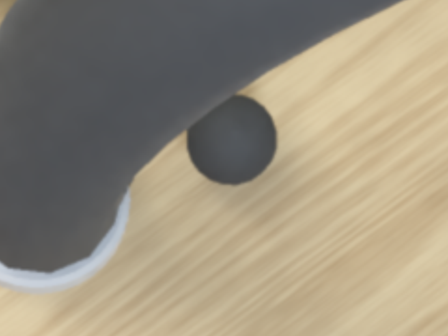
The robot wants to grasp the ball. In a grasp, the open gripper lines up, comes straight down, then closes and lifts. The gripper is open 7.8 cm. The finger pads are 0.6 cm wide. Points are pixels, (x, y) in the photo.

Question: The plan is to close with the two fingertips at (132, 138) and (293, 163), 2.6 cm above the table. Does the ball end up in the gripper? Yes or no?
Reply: Yes
